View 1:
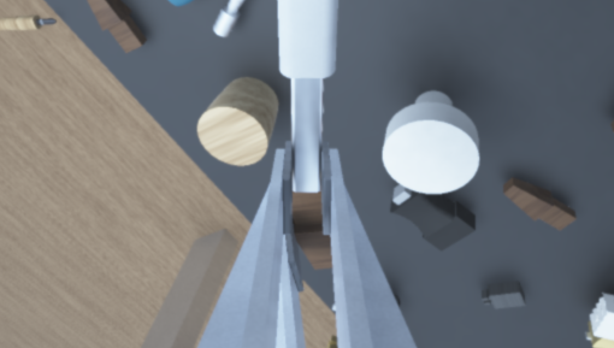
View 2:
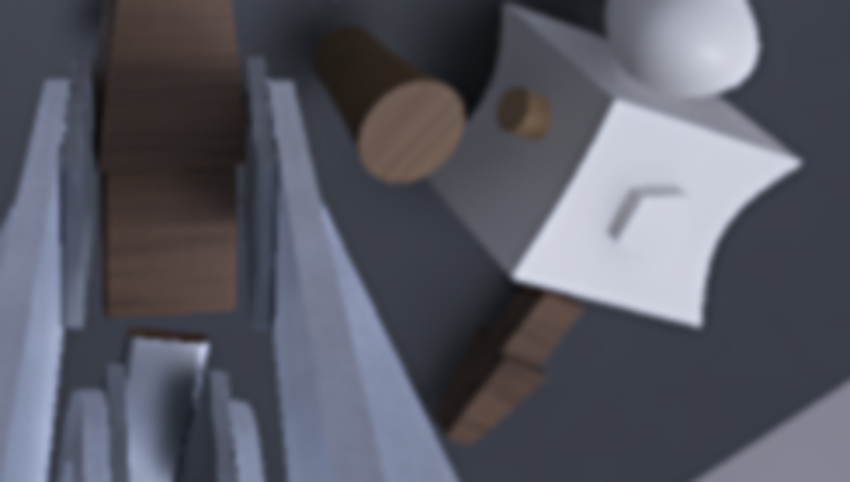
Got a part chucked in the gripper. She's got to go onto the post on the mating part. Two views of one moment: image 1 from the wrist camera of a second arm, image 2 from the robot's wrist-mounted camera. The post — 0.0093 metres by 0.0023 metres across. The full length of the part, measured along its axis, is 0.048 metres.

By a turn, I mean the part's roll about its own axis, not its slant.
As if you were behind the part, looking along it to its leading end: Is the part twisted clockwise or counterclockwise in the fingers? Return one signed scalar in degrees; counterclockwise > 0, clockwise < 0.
7
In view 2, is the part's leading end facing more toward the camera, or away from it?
away
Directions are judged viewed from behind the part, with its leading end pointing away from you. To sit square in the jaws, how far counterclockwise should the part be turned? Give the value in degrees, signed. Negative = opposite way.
-7
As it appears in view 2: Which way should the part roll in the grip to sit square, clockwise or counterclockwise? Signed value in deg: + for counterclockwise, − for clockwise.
-7
